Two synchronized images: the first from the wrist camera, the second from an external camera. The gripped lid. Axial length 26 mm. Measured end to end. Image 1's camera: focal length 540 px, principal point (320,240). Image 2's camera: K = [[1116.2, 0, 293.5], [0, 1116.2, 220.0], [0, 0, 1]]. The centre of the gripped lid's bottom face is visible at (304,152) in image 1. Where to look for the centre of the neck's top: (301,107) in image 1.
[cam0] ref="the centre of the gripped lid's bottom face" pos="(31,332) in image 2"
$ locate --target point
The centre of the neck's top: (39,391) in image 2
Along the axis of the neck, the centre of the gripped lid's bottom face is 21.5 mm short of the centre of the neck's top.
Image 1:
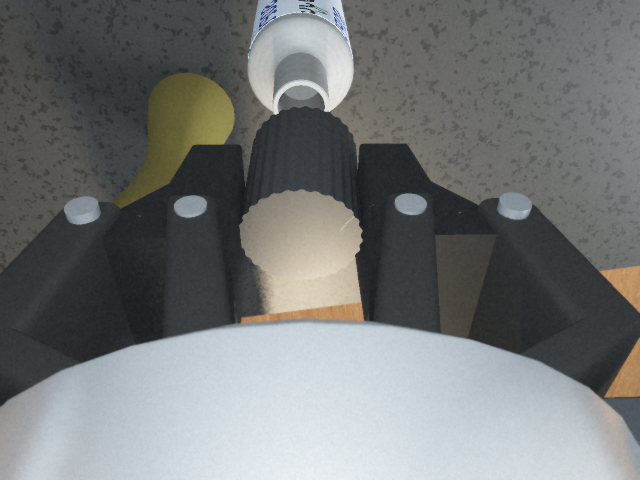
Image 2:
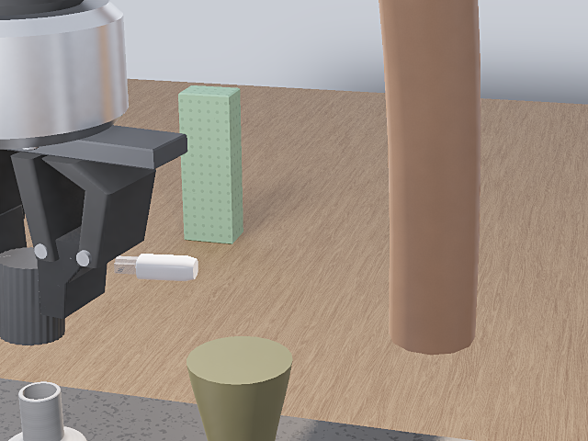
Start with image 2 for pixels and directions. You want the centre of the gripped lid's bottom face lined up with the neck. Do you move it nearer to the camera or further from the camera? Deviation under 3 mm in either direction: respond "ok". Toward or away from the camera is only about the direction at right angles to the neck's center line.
ok

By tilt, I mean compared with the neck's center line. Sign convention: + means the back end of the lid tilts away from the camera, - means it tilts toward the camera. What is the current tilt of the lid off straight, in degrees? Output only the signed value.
+2

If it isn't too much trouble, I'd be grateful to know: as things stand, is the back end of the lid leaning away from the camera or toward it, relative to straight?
Away

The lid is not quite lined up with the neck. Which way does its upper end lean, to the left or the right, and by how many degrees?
To the right, 4°

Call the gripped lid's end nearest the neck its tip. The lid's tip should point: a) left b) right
b
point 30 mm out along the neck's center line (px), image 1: (302,177)
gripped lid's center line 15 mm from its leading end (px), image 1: (302,199)
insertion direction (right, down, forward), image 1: [-0.03, -0.64, 0.77]
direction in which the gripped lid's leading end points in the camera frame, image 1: [0.01, -0.69, 0.72]
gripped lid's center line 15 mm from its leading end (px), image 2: (31,289)
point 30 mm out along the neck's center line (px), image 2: (31,308)
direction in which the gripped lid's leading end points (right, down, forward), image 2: [-0.06, 0.96, 0.29]
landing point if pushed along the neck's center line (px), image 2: (37,391)
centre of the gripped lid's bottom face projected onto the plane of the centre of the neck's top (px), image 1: (303,105)

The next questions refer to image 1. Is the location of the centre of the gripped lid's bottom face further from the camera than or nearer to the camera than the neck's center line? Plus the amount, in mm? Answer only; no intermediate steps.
0.5 mm nearer
